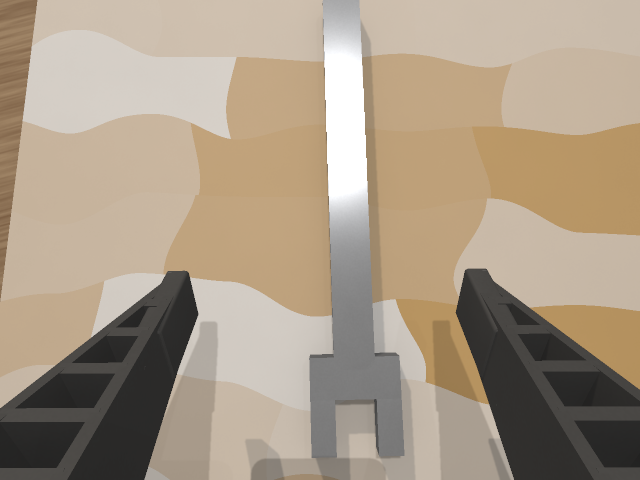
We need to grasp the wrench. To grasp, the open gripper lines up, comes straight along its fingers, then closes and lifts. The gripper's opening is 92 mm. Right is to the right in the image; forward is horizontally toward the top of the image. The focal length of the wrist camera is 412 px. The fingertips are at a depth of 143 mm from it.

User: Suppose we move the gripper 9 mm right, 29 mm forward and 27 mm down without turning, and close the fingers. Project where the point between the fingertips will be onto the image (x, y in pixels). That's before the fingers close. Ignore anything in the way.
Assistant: (347, 222)

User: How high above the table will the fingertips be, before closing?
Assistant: 12 mm

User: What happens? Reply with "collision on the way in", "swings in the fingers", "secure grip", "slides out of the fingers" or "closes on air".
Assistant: secure grip
